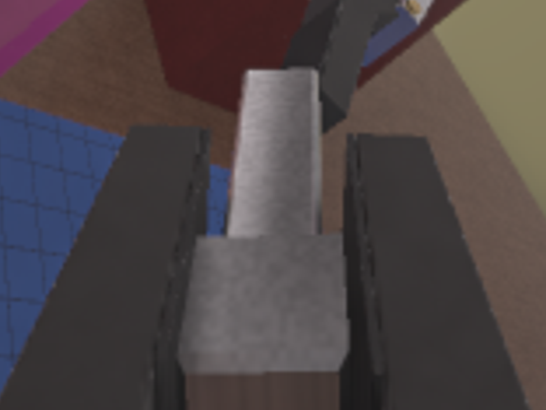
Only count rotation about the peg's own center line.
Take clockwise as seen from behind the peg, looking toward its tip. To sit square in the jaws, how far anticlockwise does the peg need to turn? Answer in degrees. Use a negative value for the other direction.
-5
